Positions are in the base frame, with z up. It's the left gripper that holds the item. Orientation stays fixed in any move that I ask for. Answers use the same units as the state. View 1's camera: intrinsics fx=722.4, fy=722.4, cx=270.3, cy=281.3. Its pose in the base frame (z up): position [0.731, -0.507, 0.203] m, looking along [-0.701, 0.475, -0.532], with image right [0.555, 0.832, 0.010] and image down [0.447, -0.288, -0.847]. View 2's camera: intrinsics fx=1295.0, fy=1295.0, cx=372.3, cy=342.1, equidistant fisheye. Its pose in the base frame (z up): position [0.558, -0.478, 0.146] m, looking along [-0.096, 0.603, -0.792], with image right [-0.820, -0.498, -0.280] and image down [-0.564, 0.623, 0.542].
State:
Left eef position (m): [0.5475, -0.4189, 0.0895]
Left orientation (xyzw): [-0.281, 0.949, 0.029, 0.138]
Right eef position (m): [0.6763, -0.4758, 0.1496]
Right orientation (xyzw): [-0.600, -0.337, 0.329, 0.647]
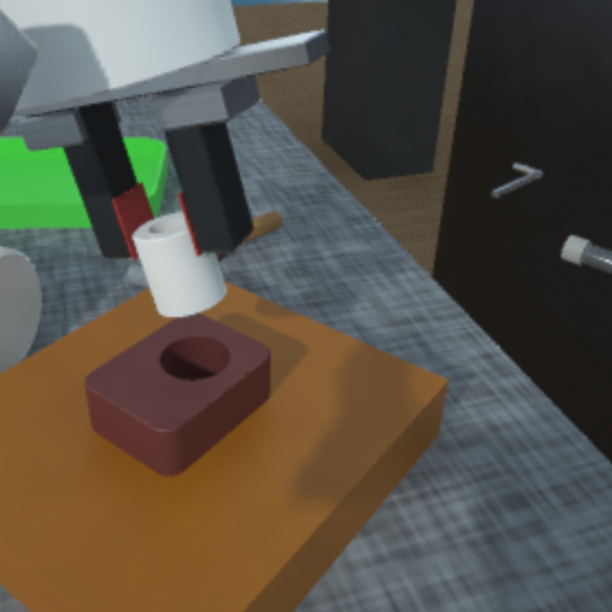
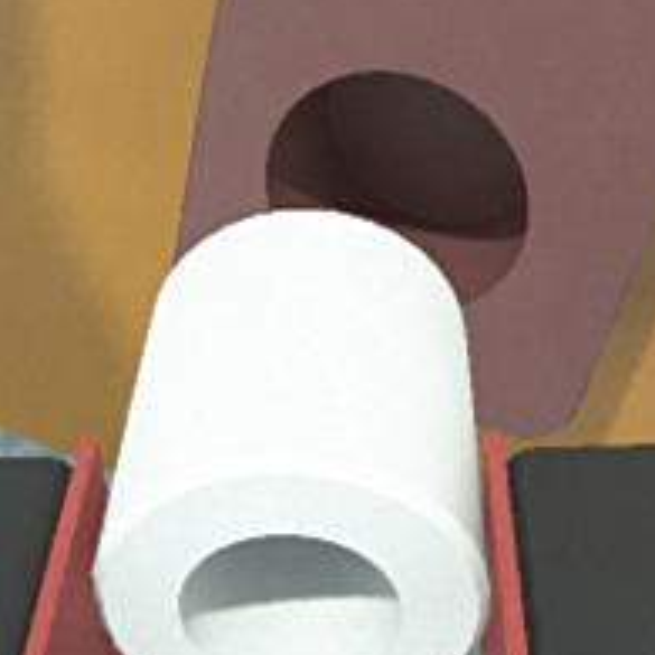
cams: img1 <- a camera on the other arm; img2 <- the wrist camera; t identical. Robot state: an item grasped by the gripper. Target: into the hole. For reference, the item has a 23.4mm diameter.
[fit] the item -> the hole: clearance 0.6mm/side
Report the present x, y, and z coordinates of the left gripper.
[0.5475, -0.4189, 0.0895]
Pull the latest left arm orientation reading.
[-0.281, 0.949, 0.029, 0.138]
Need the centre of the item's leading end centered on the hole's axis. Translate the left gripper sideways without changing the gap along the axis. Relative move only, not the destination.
[0.0002, -0.0002, 0.0000]
